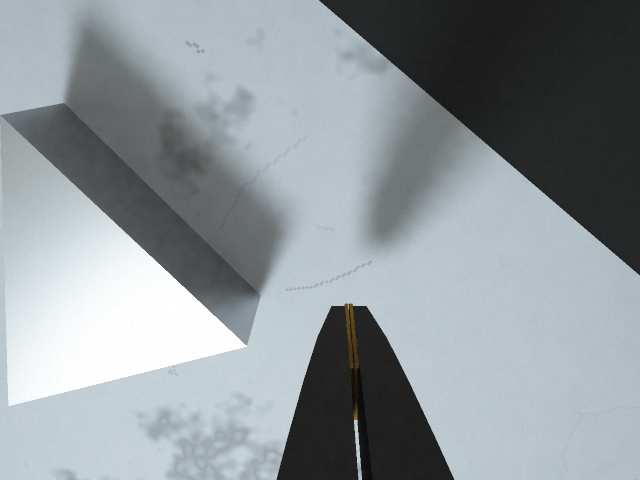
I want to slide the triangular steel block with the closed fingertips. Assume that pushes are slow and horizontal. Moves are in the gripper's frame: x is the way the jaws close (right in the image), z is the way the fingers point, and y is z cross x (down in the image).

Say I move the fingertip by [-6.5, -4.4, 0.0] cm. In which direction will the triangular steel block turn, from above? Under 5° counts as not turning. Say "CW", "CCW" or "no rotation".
CCW
